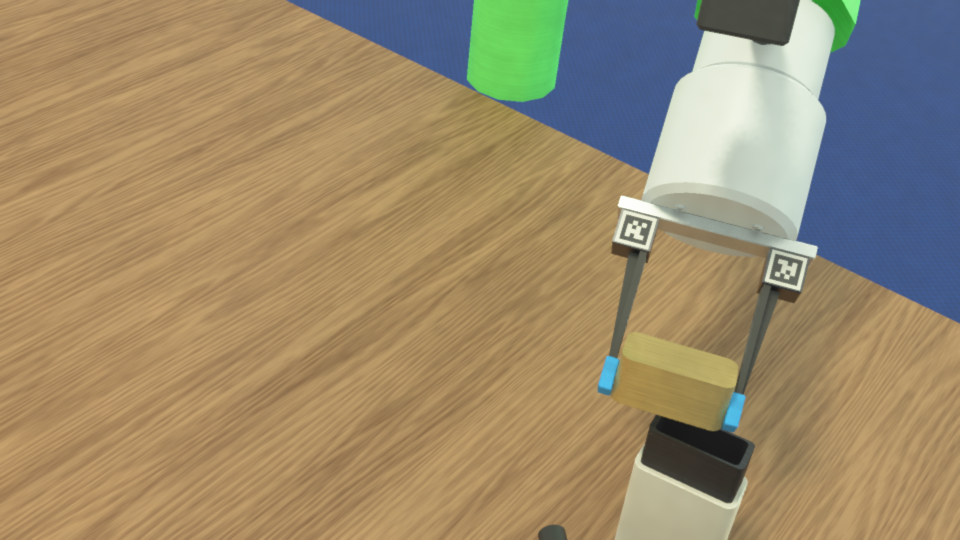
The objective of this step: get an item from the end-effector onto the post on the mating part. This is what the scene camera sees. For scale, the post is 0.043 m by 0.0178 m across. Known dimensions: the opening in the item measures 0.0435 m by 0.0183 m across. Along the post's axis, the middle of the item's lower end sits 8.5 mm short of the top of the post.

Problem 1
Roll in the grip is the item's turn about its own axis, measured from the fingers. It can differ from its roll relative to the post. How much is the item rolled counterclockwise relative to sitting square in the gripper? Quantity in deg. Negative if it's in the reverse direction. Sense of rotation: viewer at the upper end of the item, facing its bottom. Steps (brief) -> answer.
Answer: Across its bottom, its midline runs from (613, 385) to (722, 418)
Square in the fingers, that would run from (613, 385) to (722, 418)
So it's rolled about 0°
Answer: 0

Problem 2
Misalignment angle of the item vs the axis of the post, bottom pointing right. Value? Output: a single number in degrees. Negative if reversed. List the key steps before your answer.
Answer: Bottom at (667, 402)
20 mm back along its center line: (678, 364)
If it were straight, that would be at (676, 368)
The difference has a component of 1.2 px right
At about 2.44 px/mm, that's 1.2 / 2.44 = 0.5 mm
Its upper end leans asin(0.5 / 20) = 1° that way, so its bottom points left
Answer: -1

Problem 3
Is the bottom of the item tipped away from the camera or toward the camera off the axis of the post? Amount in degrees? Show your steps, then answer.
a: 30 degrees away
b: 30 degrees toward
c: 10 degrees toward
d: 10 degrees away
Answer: Bottom at (667, 402)
20 mm back along its center line: (678, 364)
If it were straight, that would be at (676, 368)
The difference has a component of 5.7 px away from the camera
At about 1.61 px/mm, that's 5.7 / 1.61 = 3.5 mm
Its upper end leans asin(3.5 / 20) = 10° that way, so its bottom points toward the camera
Answer: c

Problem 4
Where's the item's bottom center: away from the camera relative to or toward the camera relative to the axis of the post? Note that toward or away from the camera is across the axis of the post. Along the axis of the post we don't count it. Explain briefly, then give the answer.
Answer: Bottom at (667, 402), post at (702, 436)
Gap along the axis ≈ 8.5 mm
Pushed straight on, it lands at (663, 415)
Its miss has a component of 7.9 px away from the camera
Scale that way ≈ 1.66 px/mm
Offset = 7.9 / 1.66 = 4.8 mm
Answer: away

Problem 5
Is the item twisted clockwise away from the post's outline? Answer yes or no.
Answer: No

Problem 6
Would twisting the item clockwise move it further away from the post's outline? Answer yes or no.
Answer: No

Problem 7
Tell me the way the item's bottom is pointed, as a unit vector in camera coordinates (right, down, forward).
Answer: [-0.16, 0.85, 0.50]
